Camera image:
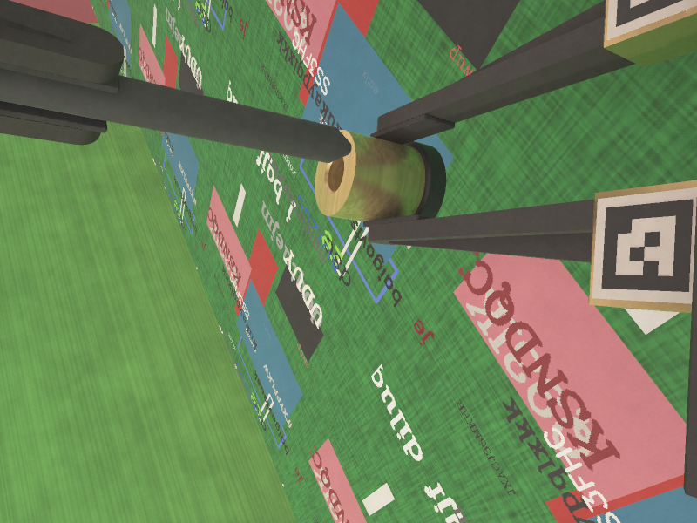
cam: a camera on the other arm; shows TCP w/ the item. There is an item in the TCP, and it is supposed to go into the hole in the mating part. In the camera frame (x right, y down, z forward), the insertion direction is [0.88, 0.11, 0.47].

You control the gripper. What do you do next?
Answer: Tilt the item's rear end 8° away from the camera, pivoting on its tip. Shift the item 6.3 mm down in the image and 11.4 mm away from the camera. Then slide it straight in.
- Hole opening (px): (334, 173)
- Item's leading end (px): (347, 148)
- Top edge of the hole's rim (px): (337, 155)
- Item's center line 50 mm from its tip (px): (116, 99)
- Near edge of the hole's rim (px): (341, 175)
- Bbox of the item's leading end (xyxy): [343, 142, 351, 155]
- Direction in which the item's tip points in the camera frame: [0.81, 0.05, 0.58]
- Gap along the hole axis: 3.5 mm
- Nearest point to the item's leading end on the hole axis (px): (321, 170)
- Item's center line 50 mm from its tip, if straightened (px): (112, 93)
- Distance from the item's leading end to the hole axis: 13.1 mm
